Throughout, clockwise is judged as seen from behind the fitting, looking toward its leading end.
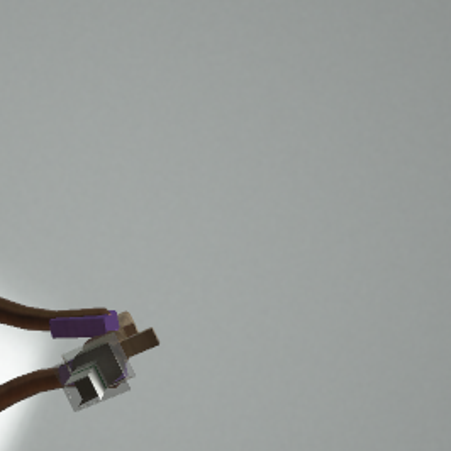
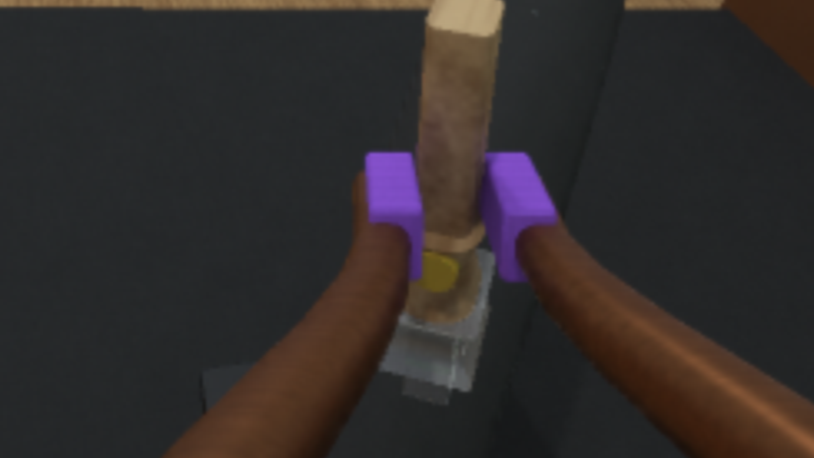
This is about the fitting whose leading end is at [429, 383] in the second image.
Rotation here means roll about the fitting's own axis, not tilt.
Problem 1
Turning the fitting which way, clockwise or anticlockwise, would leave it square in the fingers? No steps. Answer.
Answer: anticlockwise
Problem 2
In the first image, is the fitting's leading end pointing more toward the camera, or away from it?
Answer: toward
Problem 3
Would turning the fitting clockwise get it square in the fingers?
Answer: no
